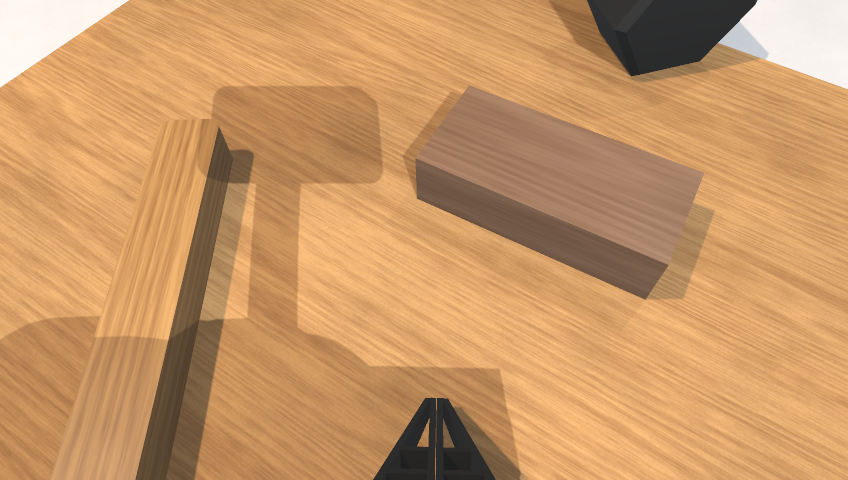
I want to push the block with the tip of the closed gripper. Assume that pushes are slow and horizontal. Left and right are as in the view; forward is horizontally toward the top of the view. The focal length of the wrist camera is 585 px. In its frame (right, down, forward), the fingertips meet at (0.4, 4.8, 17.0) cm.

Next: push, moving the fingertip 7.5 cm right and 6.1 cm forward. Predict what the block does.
It slides, and turns counterclockwise by about 25° (seen from above).

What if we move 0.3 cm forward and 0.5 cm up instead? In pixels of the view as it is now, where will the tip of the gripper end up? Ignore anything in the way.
(436, 389)

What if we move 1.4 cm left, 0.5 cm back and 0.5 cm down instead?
(389, 427)

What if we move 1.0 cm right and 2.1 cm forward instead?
(468, 340)
